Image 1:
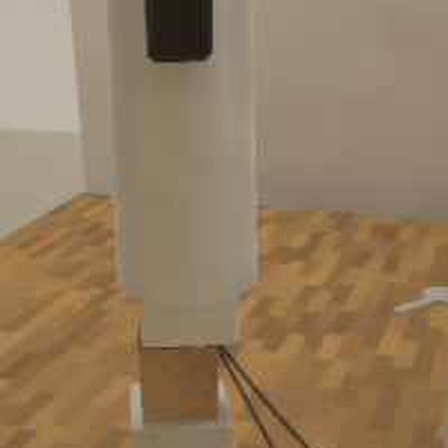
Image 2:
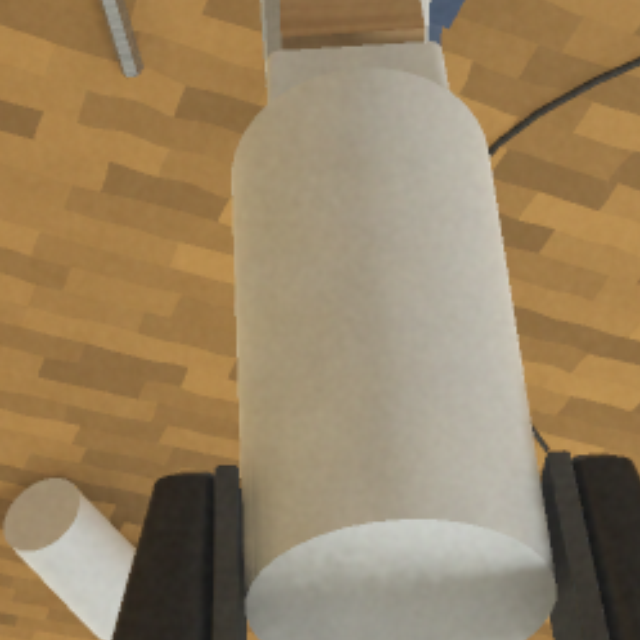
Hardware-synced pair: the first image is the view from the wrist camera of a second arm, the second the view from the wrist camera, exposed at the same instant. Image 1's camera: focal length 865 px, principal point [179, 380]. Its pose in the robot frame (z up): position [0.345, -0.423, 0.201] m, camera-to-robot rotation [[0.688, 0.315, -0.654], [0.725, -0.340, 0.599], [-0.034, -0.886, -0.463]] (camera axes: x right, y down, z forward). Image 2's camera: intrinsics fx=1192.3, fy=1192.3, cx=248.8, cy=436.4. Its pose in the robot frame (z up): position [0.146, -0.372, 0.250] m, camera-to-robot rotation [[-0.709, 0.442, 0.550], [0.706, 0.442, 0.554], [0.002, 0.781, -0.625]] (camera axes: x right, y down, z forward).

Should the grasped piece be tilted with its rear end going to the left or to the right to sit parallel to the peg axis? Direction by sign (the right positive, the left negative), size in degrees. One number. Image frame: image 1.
0
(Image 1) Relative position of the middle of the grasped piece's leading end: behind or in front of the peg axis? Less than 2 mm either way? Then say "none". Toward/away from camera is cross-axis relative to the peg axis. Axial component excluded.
none
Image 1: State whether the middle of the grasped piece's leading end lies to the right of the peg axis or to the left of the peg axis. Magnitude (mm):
Right, 3.1 mm
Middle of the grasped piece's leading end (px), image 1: [188, 326]
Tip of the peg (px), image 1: [176, 331]
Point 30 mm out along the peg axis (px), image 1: [171, 211]
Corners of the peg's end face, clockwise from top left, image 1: [137, 318], [211, 315], [217, 346], [138, 350]
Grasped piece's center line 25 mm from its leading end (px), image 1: [185, 226]
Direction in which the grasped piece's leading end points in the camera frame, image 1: [0.03, 0.89, 0.46]
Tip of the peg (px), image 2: [353, 93]
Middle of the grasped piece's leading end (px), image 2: [353, 118]
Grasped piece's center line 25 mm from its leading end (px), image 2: [365, 243]
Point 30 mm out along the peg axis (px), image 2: [367, 245]
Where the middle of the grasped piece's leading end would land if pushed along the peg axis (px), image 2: [353, 113]
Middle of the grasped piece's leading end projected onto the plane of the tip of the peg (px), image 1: [188, 331]
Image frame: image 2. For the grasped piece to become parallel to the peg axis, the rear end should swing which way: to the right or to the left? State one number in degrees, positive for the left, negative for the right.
0
